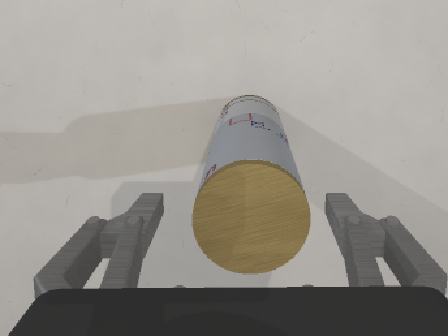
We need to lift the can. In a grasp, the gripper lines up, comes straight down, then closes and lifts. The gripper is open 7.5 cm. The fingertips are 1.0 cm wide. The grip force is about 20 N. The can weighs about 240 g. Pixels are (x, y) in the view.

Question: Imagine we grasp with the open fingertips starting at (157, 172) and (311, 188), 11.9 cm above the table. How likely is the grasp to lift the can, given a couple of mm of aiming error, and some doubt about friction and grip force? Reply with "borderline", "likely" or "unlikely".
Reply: borderline
